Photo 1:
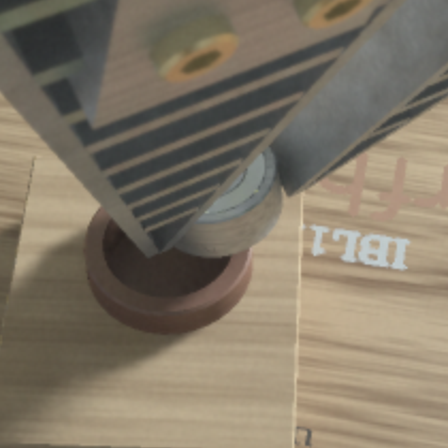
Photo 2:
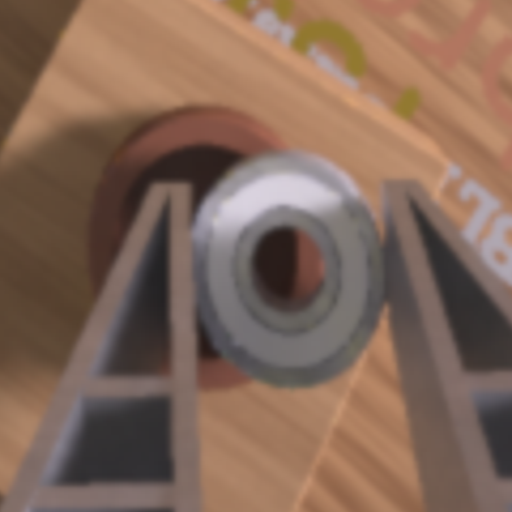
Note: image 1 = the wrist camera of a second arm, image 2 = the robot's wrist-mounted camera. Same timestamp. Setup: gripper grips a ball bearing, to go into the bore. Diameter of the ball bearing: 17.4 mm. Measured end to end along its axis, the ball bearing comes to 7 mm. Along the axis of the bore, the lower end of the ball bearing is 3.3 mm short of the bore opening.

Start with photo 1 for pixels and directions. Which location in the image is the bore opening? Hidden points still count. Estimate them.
[168, 241]
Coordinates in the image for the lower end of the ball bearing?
[218, 205]
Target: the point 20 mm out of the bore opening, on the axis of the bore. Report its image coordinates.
[160, 150]
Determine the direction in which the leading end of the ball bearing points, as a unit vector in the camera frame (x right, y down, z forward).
[0.07, 0.62, 0.78]
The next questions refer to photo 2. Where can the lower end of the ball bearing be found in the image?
[289, 257]
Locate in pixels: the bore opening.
[205, 249]
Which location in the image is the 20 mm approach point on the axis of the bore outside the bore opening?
[208, 314]
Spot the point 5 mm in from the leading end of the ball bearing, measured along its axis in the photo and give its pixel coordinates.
[287, 265]
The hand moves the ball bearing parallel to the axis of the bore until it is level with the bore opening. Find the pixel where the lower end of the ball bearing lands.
[287, 247]
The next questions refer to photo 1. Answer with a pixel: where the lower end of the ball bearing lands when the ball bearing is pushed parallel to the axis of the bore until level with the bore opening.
[219, 219]
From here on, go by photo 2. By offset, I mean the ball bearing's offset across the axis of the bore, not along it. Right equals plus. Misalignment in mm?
7.7 mm
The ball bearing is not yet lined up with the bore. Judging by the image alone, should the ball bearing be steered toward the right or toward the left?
Toward the left
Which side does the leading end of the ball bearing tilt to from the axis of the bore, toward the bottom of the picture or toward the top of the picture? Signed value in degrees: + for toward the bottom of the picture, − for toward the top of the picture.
6
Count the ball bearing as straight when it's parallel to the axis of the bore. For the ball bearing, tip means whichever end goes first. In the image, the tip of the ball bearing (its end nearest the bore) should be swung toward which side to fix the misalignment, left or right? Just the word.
left
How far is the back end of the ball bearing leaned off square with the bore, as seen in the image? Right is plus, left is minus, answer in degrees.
-5°
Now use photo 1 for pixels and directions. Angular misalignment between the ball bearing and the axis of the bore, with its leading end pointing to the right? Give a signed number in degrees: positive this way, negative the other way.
7
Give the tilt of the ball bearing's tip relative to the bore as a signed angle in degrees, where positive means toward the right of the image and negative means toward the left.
+7°
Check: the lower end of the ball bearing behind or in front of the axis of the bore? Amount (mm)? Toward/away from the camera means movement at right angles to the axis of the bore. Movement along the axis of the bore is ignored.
3.2 mm behind
